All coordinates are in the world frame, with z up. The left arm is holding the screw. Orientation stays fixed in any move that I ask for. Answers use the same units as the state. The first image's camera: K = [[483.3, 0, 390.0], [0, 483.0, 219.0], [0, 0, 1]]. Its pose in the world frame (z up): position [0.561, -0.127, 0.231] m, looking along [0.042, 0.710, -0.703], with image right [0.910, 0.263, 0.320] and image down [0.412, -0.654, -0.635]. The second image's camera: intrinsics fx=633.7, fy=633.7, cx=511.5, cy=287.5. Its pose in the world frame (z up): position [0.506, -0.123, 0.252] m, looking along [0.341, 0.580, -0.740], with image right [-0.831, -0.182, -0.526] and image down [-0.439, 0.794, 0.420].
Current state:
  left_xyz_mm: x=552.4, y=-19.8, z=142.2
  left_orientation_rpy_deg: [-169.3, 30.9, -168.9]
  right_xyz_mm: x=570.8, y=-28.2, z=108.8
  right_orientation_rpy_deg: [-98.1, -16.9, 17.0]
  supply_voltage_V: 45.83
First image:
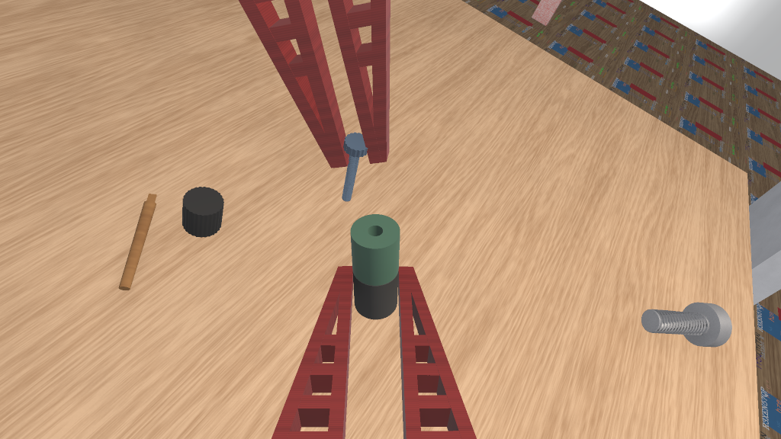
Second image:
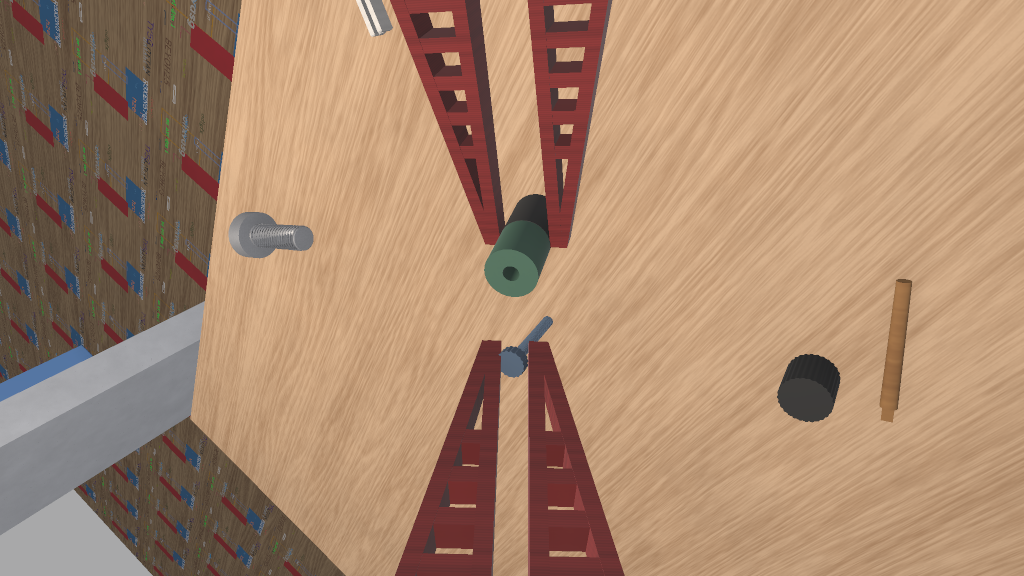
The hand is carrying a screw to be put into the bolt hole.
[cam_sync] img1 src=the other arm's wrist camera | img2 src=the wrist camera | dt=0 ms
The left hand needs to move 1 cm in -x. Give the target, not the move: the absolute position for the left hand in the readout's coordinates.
x=542.4, y=-19.8, z=142.2

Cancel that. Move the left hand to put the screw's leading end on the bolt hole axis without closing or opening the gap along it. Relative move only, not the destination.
x=12.0, y=-10.9, z=4.0
